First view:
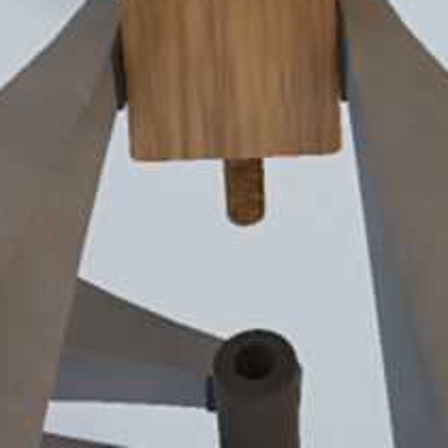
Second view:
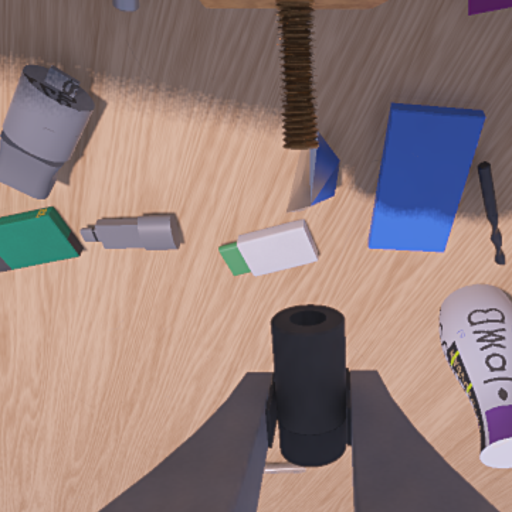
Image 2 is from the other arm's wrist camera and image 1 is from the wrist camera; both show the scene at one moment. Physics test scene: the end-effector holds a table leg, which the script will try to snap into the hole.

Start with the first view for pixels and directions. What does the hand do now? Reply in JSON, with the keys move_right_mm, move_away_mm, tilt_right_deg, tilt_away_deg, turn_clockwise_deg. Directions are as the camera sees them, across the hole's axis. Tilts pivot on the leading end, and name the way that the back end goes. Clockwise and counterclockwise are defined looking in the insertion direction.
{"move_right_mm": 0.0, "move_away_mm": 0.0, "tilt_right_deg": 0, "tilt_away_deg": 0, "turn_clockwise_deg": 0}
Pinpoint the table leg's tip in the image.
[246, 214]
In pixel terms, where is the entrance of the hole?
[255, 361]
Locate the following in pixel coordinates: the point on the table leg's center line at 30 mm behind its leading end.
[235, 36]
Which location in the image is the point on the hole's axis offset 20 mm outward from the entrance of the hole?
[249, 265]
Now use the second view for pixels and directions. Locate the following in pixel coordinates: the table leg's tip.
[300, 147]
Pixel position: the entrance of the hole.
[308, 317]
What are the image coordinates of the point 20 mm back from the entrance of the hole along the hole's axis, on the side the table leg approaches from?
[303, 209]
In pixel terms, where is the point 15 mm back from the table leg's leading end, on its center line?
[296, 41]
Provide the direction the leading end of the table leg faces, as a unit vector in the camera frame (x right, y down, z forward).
[0.01, 0.90, 0.44]
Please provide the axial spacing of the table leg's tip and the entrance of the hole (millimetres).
29.9 mm
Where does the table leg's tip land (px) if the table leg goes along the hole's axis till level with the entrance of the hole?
[308, 317]
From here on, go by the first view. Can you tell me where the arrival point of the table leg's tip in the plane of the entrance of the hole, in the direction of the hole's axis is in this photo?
[255, 361]
